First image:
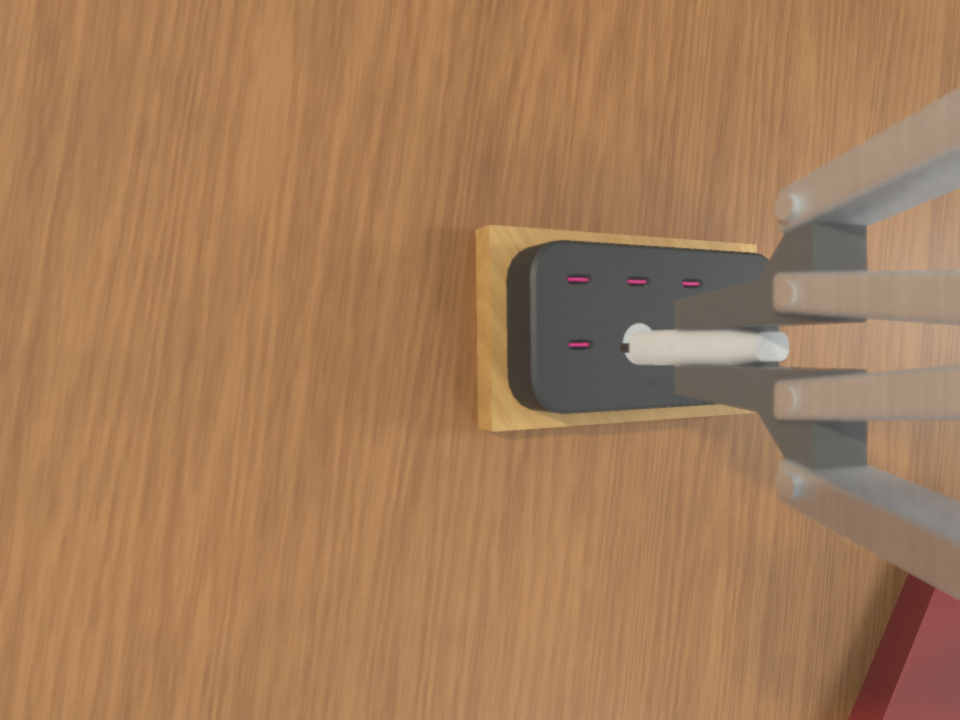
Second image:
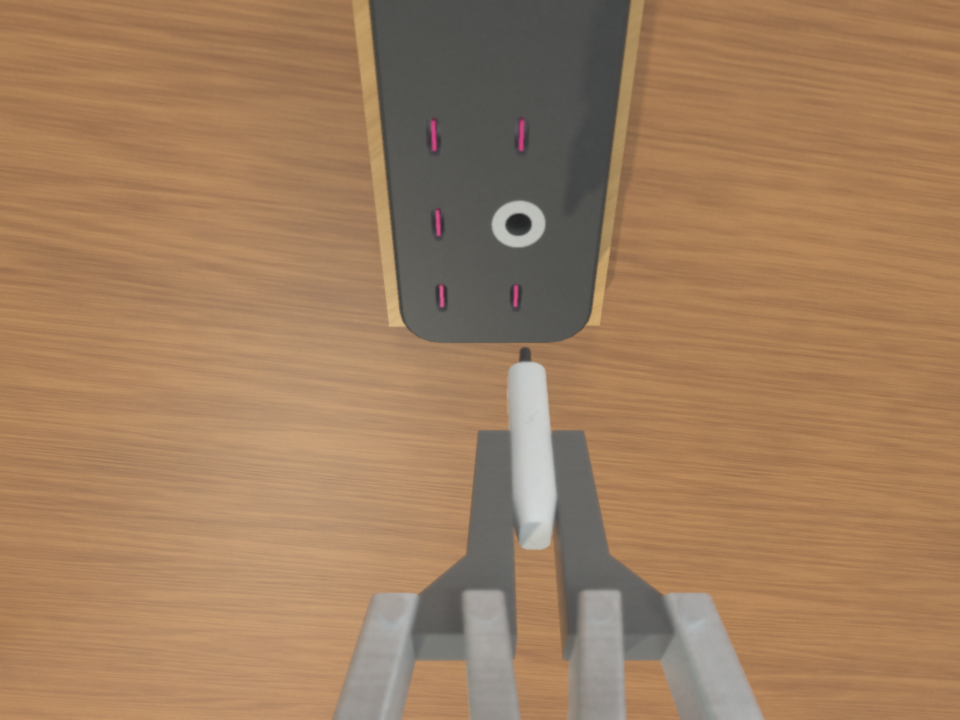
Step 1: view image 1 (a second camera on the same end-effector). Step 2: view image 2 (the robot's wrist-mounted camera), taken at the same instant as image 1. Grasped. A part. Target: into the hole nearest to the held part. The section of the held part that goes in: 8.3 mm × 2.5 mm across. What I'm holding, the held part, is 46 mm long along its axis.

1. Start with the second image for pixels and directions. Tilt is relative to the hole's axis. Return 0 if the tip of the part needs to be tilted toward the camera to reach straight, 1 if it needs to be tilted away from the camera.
1
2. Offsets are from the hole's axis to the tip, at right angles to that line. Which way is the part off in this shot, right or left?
It's off to the right.
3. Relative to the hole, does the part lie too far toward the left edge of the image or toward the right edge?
It lies too far toward the right edge.
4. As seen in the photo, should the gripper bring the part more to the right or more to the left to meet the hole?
It should bring it more to the left.
